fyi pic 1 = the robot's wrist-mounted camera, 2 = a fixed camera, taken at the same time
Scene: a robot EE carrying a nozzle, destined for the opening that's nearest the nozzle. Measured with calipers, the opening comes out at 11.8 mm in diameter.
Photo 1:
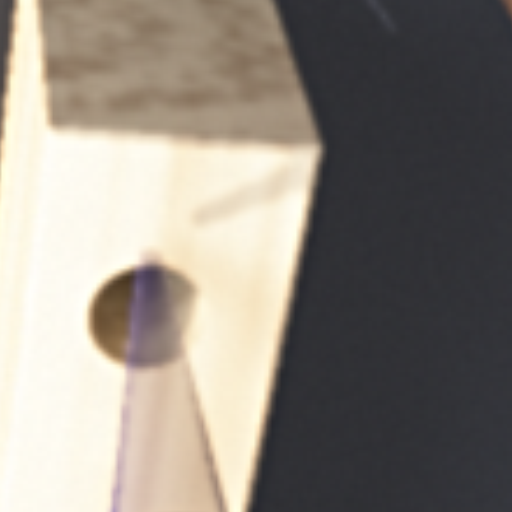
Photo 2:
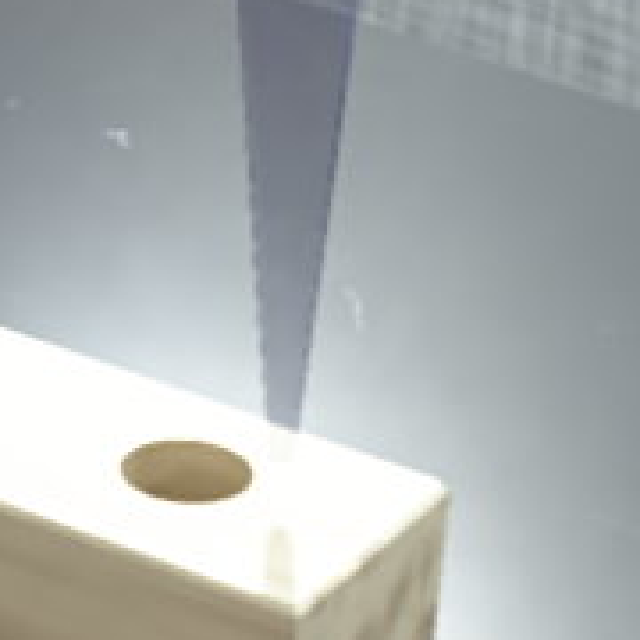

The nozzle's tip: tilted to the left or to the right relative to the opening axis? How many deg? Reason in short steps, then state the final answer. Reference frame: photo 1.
Tip at (150,257)
30 mm back along its center line: (163,444)
If it were straight, that would be at (179,428)
The difference has a component of 18.0 px to the left
At about 12.1 px/mm, that's 18.0 / 12.1 = 1.5 mm
Its rear end leans asin(1.5 / 30) = 3° that way, so its tip points to the right
Answer: 3° right
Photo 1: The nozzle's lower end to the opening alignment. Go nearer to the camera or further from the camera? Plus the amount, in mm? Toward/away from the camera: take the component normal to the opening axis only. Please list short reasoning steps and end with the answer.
Photo 1: tip at (150,257), opening at (145,317)
Photo 2: tip at (280,460), opening at (186,471)
Let g be the gap along the axis, d the offset away from photo 1's camera, and s the offset to the right in photo 1
s ≈ 1.4 mm
In photo 1 it looks -5.4 mm out along the axis: 0.5 g + 0.87 d - 0.01 s = -5.4
In photo 2 it looks 1.4 mm out along the axis: 0.87 g + 0.12 d - 0.48 s = 1.4
Solving: g = 3.5 mm, d = -8.2 mm
Answer: 8.2 mm further
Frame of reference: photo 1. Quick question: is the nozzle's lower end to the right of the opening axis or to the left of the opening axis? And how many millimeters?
1.4 mm right
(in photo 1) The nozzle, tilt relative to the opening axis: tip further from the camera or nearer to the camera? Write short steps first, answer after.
If it were straight, the nozzle would be seen about 28° from end-on
It's seen about 31° from end-on
Its rear end leans 31 - 28 = 3° further from the camera, so its tip points nearer to the camera
Answer: nearer
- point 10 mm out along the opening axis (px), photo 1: (154,370)
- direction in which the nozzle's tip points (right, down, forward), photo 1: [0.05, -0.63, 0.77]
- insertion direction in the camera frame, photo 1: [0.01, -0.59, 0.81]
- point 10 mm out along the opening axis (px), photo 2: (193,366)
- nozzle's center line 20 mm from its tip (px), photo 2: (289,238)
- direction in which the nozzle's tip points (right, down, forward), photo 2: [-0.07, 0.88, 0.47]
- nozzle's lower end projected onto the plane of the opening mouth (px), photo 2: (277,496)
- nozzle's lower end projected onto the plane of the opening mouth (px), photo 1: (147,240)
